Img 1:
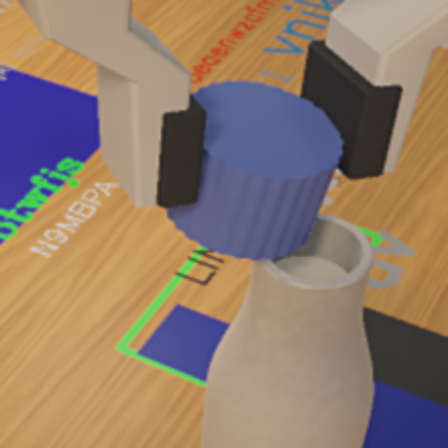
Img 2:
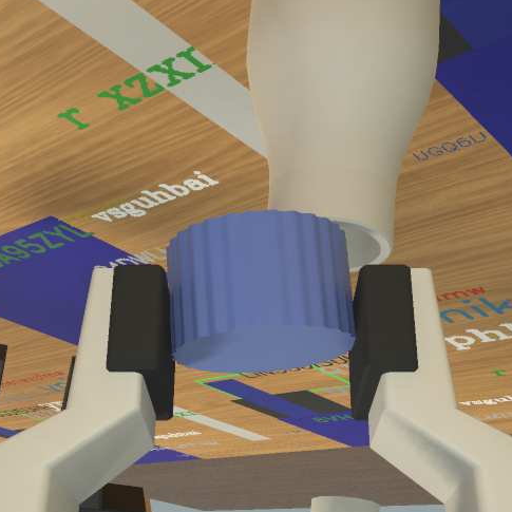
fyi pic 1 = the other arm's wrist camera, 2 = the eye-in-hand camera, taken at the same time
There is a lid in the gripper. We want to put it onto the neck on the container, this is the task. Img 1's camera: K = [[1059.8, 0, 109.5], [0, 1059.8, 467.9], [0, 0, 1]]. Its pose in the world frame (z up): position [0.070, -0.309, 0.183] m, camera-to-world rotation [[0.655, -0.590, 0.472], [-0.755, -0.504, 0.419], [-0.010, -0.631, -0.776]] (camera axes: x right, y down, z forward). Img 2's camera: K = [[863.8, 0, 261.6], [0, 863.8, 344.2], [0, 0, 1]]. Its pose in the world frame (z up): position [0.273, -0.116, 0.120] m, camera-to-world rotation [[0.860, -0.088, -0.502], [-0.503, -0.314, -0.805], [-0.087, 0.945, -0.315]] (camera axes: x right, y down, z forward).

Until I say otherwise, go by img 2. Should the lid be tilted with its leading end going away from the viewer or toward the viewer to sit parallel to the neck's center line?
Away
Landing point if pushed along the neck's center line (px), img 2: (259, 217)
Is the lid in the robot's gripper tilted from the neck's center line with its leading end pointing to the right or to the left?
Left
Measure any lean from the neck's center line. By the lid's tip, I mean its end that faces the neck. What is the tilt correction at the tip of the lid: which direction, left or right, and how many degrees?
Right, 9°
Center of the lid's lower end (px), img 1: (237, 208)
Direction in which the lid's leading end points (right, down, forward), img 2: [-0.08, -0.96, 0.26]
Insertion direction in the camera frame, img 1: [0.01, 0.63, 0.78]
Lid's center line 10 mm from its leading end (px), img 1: (251, 162)
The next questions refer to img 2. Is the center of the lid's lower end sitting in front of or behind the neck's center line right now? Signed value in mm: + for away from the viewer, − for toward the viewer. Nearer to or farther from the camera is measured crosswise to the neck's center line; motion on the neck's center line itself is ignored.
-9.4
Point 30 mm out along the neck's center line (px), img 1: (339, 101)
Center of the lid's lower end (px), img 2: (256, 246)
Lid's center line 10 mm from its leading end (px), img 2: (261, 306)
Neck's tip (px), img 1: (313, 248)
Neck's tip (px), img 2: (328, 248)
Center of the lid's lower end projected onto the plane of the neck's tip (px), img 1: (234, 231)
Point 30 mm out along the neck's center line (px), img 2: (316, 419)
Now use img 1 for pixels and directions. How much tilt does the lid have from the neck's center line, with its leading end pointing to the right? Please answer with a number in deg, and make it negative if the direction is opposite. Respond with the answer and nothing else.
-10
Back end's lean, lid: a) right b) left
a
